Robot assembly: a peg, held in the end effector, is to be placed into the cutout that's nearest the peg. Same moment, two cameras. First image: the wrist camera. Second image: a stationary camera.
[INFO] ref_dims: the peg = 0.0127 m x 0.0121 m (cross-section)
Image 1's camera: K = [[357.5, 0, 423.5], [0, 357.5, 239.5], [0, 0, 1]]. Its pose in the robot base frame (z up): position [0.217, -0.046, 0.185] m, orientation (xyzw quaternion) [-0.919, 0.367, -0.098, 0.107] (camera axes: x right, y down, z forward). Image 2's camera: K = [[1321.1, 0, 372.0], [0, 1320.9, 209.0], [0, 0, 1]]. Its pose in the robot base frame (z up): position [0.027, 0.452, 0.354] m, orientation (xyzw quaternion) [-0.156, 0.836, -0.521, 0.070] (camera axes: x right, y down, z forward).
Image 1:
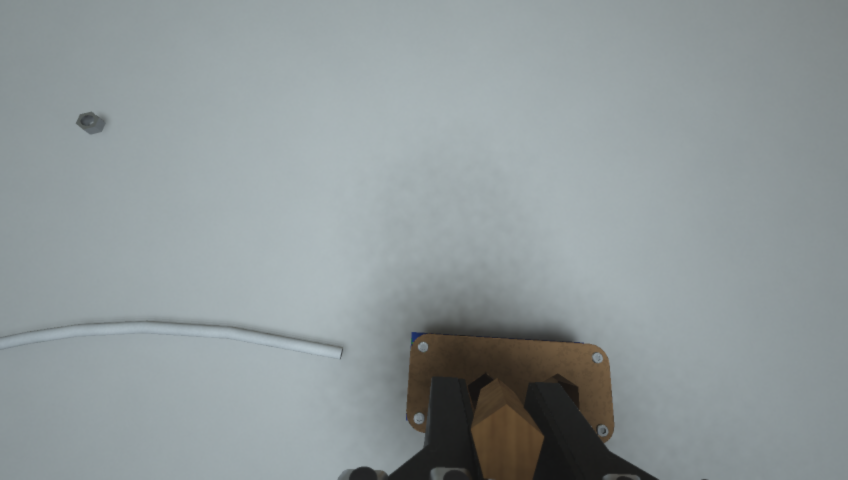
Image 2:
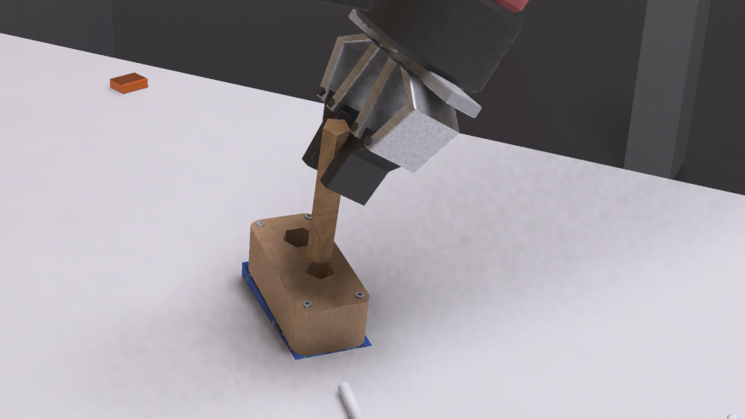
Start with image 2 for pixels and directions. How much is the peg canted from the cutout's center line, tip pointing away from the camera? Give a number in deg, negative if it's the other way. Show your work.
If it were straight, the peg would be seen about 56° from end-on
It's seen about 46° from end-on
Its back end leans 56 - 46 = 10° towards the camera, so its tip points away from the camera
Answer: 10
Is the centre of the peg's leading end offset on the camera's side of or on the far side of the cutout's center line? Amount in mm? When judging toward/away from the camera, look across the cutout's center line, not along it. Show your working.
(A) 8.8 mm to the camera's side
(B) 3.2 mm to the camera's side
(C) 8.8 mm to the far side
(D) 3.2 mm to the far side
Tip at (318, 253), cutout at (320, 269)
Gap along the axis ≈ 7.6 mm
Pushed straight in, it lands at (317, 265)
Its miss has a component of 3.6 px away from the camera
Scale that way ≈ 1.14 px/mm
Offset = 3.6 / 1.14 = 3.2 mm
Answer: D
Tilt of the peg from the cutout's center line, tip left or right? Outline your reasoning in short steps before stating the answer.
Tip at (318, 253)
50 mm back along its center line: (329, 177)
If it were straight, that would be at (325, 167)
The difference has a component of 4.6 px right
At about 2.1 px/mm, that's 4.6 / 2.1 = 2.2 mm
Its back end leans asin(2.2 / 50) = 3° that way, so its tip points left
Answer: left
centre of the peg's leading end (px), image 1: (497, 396)
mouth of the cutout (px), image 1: (485, 393)
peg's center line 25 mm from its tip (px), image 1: (498, 404)
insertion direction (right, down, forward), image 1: [0.01, 0.28, 0.96]
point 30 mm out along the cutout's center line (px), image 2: (324, 219)
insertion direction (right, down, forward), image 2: [-0.09, 0.84, 0.53]
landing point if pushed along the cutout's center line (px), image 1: (493, 393)
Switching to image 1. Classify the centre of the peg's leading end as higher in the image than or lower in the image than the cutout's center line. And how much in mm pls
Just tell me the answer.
0.2 mm lower
